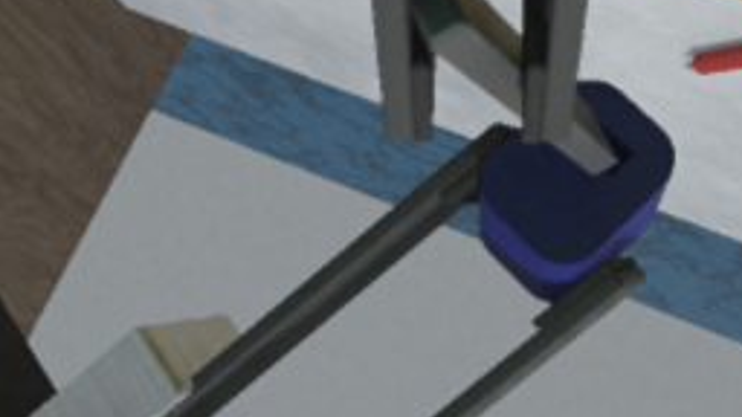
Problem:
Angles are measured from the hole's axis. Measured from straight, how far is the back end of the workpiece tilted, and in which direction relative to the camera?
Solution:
14.2°, toward the camera
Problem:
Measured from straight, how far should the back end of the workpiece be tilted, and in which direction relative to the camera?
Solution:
14.2°, away from the camera
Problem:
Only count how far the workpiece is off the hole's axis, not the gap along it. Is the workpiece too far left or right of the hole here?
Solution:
left
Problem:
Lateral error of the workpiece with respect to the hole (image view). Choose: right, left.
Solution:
Left
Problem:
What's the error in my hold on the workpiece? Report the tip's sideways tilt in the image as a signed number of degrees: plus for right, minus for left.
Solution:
12.2°
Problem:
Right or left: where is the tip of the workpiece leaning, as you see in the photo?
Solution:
right
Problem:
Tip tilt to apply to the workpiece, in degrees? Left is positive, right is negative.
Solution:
+12.2°
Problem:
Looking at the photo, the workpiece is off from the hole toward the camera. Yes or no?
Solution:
Yes
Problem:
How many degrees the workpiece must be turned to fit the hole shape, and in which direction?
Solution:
19.0° counterclockwise
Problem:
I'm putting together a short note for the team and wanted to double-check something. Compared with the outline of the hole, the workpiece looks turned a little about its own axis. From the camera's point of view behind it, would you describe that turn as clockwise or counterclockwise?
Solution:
Clockwise
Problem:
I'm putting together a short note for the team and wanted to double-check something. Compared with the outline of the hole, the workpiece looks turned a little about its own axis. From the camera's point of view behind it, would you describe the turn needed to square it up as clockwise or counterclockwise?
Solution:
Counterclockwise
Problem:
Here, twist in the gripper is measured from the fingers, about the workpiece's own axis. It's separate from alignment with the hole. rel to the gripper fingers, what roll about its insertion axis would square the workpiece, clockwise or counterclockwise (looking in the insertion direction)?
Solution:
clockwise
